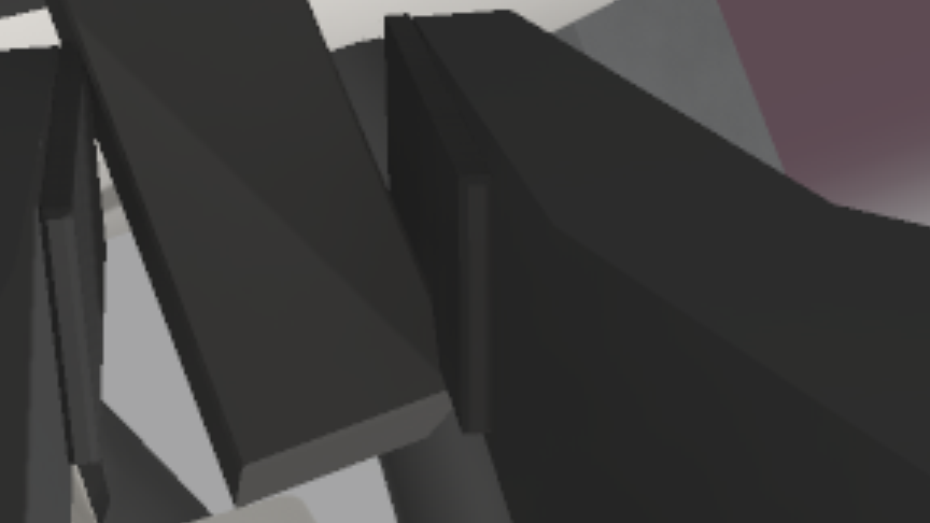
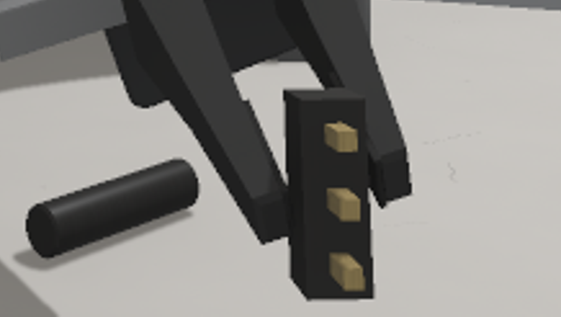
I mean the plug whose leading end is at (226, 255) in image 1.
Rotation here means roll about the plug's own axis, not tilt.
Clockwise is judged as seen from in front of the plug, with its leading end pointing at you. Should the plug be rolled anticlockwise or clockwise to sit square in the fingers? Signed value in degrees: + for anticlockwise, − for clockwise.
16
